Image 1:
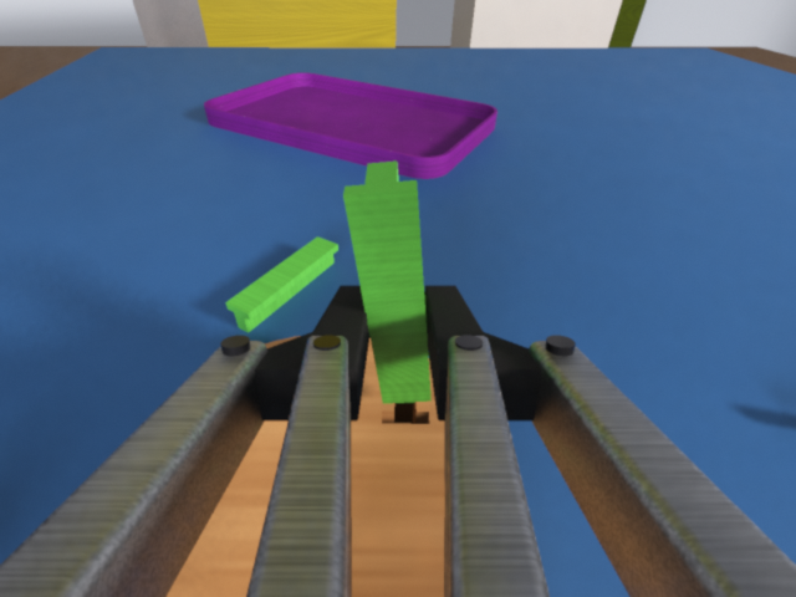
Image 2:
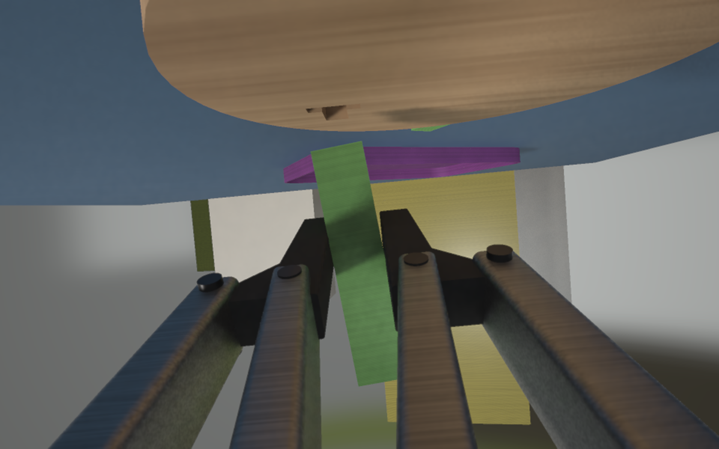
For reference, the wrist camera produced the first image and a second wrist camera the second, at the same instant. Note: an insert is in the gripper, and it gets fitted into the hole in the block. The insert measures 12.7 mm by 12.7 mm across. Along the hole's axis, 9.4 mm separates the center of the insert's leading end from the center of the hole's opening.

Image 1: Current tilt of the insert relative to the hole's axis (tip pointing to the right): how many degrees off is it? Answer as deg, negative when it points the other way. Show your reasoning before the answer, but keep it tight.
Tip at [406, 383]
50 mm back along its center line: [386, 221]
If it were straight, that would be at [416, 222]
The difference has a component of 29.8 px to the left
At about 5.14 px/mm, that's 29.8 / 5.14 = 5.8 mm
Its tail end leans asin(5.8 / 50) = 7° that way, so its tip points to the right
=> 7
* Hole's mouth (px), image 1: [405, 403]
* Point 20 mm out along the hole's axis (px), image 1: [408, 357]
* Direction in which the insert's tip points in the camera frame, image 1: [0.09, 0.76, 0.64]
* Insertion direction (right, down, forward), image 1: [-0.02, 0.76, 0.66]
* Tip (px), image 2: [338, 150]
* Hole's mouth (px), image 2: [335, 113]
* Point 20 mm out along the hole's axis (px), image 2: [341, 190]
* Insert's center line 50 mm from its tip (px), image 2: [375, 336]
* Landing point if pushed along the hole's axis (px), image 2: [335, 113]
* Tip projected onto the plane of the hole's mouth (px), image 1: [405, 403]
